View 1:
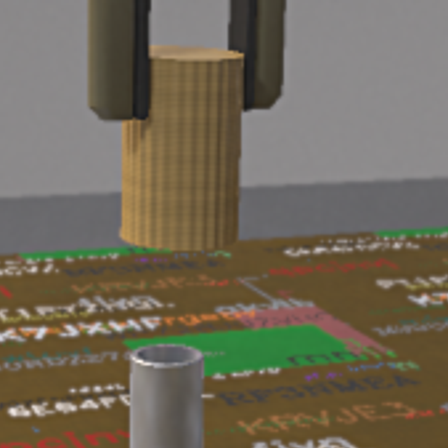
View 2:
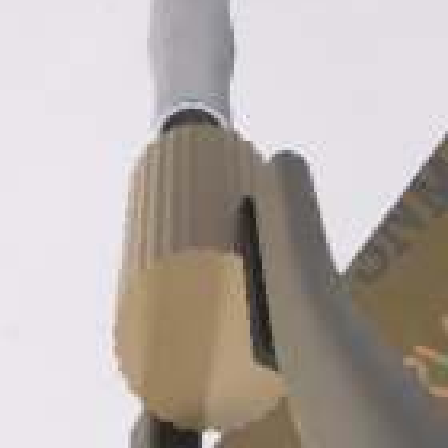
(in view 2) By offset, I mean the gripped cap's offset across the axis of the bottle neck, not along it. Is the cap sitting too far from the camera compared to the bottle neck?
No
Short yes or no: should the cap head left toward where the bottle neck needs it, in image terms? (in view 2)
Yes
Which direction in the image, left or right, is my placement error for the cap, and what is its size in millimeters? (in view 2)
Right, 1 mm
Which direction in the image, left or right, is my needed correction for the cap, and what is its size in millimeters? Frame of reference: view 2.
Left, 1 mm
